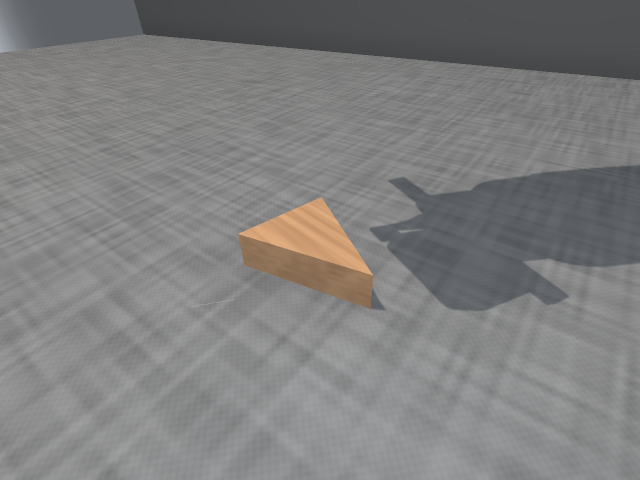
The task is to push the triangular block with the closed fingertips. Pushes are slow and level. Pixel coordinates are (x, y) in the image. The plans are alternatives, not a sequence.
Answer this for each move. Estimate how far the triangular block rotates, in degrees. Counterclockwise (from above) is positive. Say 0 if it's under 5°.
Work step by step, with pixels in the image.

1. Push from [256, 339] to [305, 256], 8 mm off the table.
Center of mass: [309, 247]
The line of the push goes through the center of mass.
That leaves almost no lever to turn it.
Answer: 0

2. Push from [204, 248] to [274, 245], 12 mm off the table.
Center of mass: [309, 247]
Looking along the push, its line passes 1 mm right of the center of mass.
That leaves almost no lever to turn it.
Answer: 0
